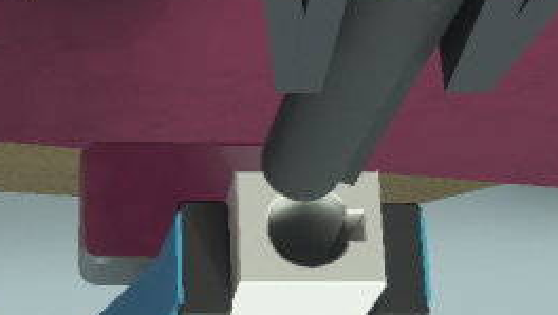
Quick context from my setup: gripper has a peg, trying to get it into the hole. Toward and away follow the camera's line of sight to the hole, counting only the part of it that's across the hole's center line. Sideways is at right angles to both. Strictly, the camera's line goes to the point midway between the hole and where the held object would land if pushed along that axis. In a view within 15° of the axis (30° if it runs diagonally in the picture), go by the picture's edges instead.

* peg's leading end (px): (301, 164)
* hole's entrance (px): (309, 226)
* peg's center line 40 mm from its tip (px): (371, 14)
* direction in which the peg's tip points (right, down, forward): [-0.04, 0.30, 0.95]
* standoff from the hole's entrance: 23.1 mm
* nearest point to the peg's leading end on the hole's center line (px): (335, 165)
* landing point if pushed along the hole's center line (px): (278, 225)

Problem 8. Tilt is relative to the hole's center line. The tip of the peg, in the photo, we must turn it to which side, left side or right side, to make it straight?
right

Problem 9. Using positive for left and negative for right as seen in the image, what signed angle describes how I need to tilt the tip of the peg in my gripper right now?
-2.0°

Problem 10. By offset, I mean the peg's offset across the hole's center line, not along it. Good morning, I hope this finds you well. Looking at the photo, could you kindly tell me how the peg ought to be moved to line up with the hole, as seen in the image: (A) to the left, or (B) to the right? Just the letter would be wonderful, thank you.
B

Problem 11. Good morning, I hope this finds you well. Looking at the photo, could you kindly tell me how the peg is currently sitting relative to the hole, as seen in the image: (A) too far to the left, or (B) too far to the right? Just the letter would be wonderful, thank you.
A

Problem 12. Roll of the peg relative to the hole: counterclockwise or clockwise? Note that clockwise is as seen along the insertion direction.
clockwise
